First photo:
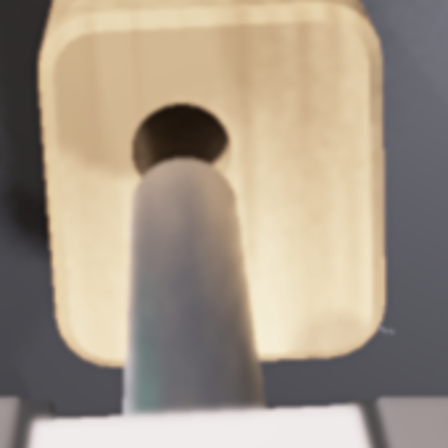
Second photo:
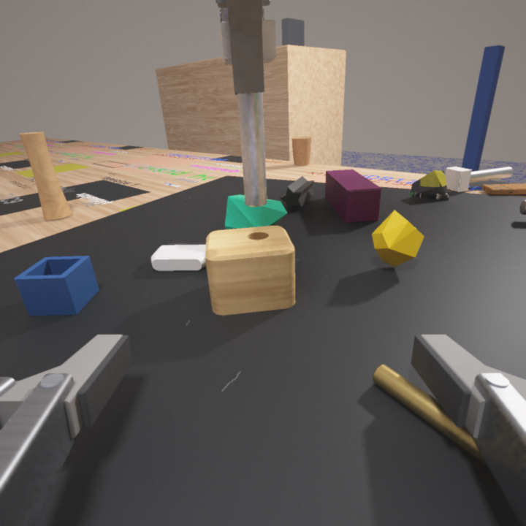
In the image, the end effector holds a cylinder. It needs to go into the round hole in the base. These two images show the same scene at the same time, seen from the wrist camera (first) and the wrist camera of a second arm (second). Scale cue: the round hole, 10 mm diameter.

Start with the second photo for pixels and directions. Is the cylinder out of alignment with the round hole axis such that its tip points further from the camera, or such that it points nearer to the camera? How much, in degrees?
0 degrees

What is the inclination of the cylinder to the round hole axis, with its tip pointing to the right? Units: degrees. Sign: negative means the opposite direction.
0
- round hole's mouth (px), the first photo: (181, 150)
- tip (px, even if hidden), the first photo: (183, 207)
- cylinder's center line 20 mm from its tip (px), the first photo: (188, 302)
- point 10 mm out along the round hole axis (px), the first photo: (183, 187)
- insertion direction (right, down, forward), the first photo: [0.00, -0.29, 0.96]
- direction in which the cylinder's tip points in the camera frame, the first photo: [-0.01, -0.28, 0.96]
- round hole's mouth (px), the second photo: (258, 235)
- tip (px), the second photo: (256, 203)
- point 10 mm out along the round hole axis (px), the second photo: (256, 215)
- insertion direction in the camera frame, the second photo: [0.05, 0.90, 0.43]
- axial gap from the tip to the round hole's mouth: 15.2 mm
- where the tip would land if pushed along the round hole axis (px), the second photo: (258, 235)
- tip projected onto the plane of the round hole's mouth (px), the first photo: (181, 150)
